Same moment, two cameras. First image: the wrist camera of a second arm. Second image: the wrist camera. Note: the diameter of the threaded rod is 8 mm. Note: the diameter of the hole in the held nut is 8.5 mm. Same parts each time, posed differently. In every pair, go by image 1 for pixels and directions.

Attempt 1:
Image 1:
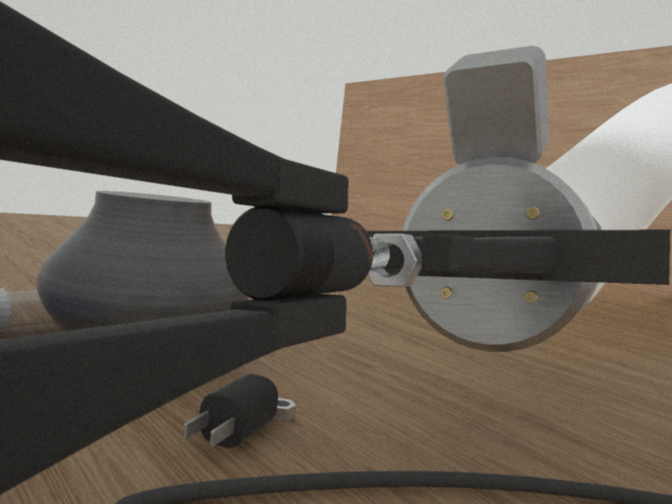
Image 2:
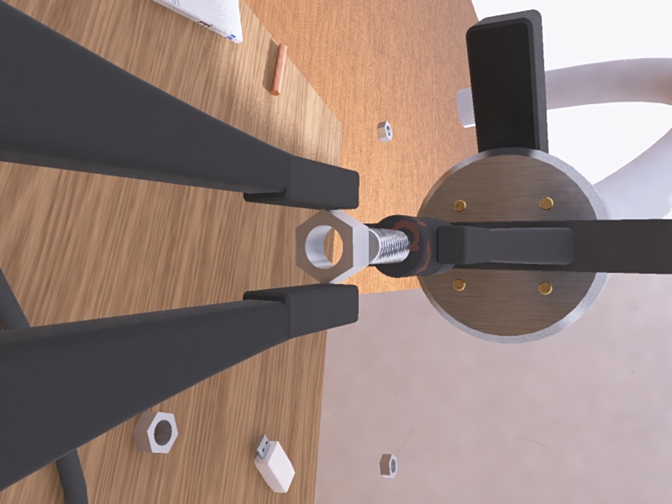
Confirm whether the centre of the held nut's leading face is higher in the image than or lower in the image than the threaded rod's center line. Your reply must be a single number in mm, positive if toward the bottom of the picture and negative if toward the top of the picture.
+1.3
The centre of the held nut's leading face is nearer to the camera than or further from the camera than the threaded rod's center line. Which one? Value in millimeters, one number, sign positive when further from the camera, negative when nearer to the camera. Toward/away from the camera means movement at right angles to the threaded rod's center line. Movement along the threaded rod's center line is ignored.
0.0
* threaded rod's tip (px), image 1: (374, 254)
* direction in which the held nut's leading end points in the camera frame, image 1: [-0.44, -0.01, -0.90]

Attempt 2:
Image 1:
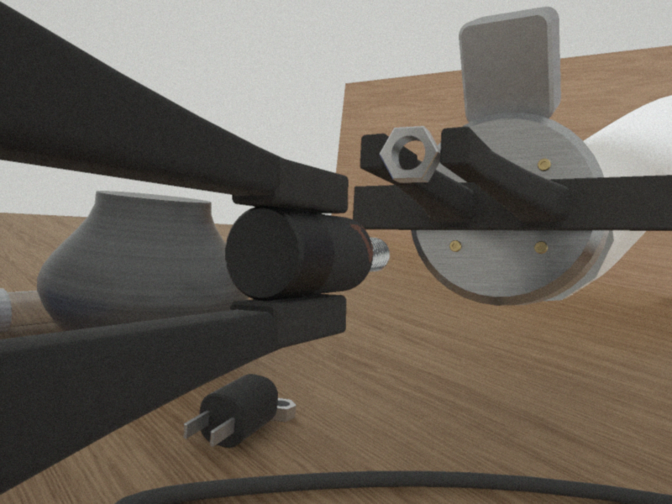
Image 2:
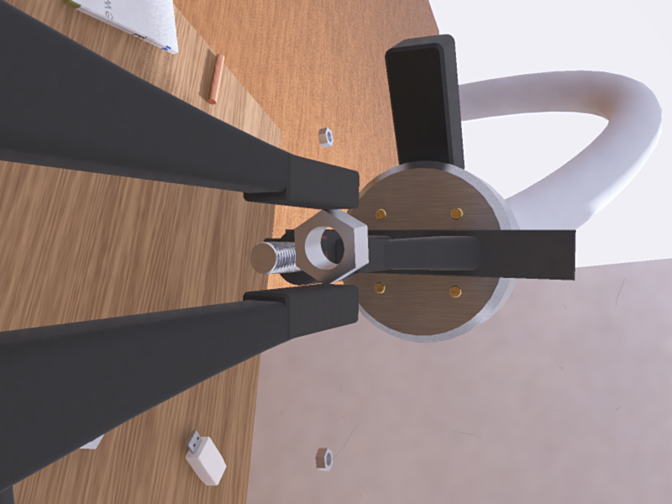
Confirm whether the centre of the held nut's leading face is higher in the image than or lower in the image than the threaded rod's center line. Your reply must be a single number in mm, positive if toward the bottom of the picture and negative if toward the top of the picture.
-25.2
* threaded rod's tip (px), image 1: (374, 254)
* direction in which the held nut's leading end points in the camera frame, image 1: [-0.36, 0.00, -0.93]
